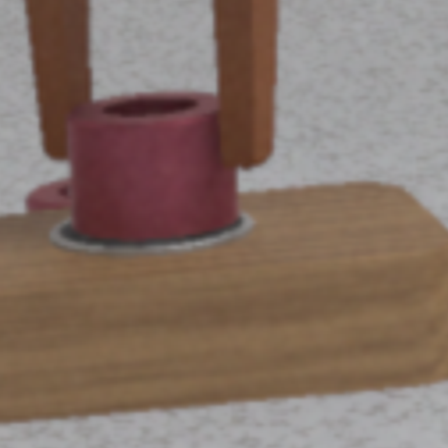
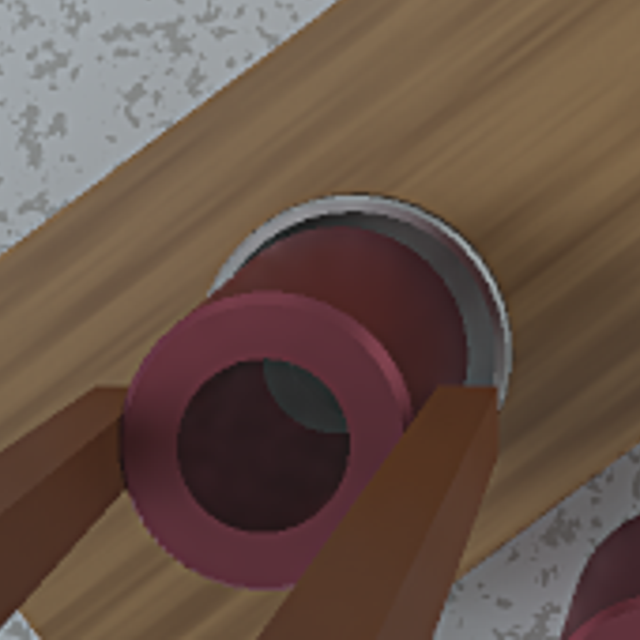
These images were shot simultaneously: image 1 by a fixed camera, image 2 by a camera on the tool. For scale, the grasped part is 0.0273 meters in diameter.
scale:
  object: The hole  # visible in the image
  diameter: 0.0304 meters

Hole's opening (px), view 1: (150, 225)
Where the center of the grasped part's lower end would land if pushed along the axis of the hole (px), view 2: (341, 353)
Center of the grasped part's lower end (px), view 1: (155, 220)
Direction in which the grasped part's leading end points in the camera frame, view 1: [0.11, 0.95, 0.30]
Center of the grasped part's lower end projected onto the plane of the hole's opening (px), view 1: (155, 226)
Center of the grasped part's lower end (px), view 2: (338, 357)
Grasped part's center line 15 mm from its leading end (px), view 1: (151, 131)
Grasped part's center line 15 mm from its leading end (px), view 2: (281, 424)
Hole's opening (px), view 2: (351, 355)
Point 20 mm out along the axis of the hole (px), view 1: (145, 107)
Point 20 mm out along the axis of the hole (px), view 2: (276, 448)
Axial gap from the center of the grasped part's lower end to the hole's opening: 1.1 mm
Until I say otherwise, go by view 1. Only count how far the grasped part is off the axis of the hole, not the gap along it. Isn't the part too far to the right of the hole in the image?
Yes
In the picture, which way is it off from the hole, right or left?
right
